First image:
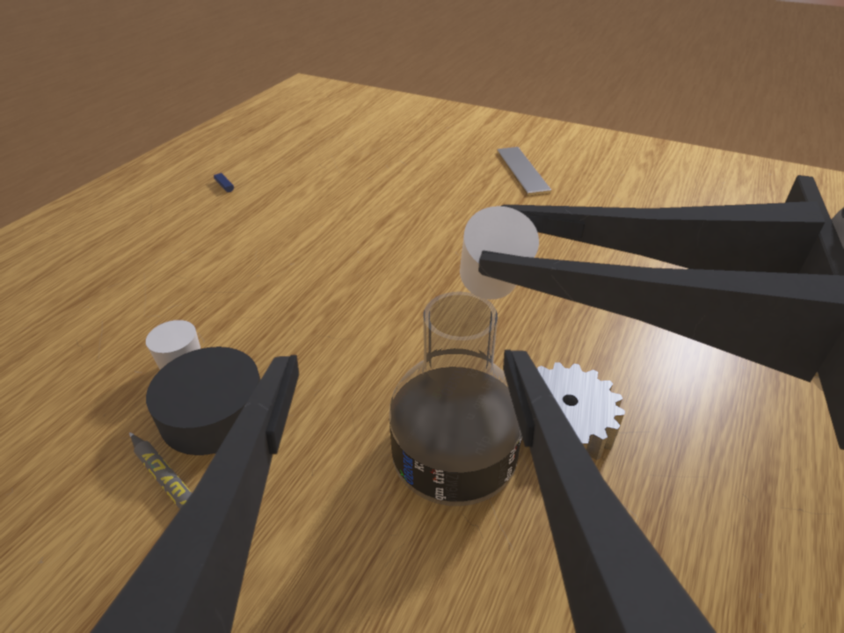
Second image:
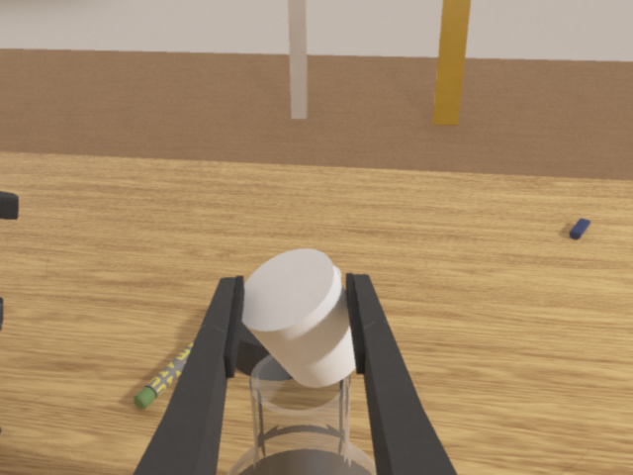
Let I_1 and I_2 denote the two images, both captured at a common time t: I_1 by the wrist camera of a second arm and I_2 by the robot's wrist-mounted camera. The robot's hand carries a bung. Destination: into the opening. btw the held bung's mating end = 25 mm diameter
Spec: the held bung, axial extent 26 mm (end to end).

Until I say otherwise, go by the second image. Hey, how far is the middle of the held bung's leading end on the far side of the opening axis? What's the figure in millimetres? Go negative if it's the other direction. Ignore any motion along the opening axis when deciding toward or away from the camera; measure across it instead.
-9.1
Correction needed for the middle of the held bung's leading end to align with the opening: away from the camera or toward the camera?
Away
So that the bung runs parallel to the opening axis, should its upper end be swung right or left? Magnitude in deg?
Right, 23 deg
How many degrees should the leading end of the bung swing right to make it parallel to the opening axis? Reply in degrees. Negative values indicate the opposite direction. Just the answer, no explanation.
-23
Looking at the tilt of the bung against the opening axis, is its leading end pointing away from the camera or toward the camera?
Away
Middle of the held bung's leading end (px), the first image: x=489, y=272
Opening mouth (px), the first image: x=460, y=314
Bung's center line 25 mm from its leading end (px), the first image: x=500, y=240
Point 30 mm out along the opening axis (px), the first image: x=463, y=254
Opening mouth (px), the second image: x=300, y=379
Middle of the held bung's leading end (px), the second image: x=326, y=350
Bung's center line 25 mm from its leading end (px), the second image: x=287, y=291
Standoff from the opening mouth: 17.9 mm
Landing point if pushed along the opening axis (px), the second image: x=326, y=399
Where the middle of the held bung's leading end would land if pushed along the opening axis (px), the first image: x=486, y=307
